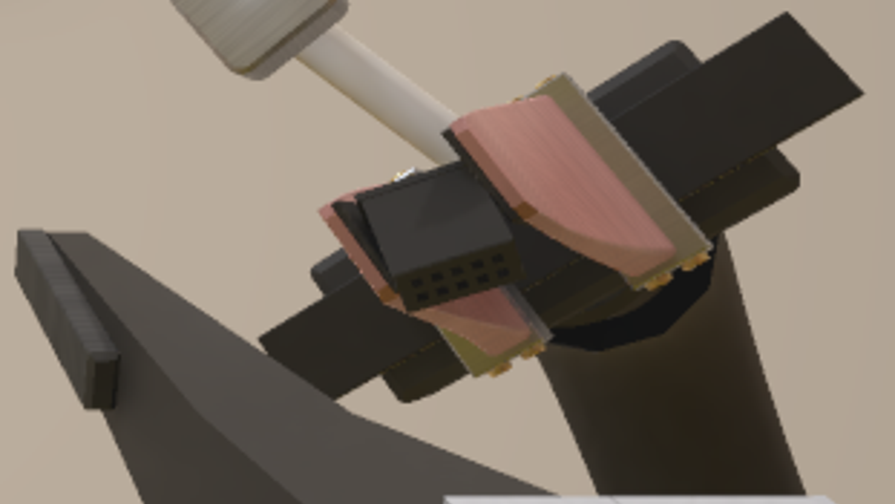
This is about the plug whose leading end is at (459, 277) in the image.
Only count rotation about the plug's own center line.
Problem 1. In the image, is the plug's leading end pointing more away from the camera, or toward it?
toward

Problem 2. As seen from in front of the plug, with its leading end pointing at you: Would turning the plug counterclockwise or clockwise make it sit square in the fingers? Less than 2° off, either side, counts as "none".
counterclockwise

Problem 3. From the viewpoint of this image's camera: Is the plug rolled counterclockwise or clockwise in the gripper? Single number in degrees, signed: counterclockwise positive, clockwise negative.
-18
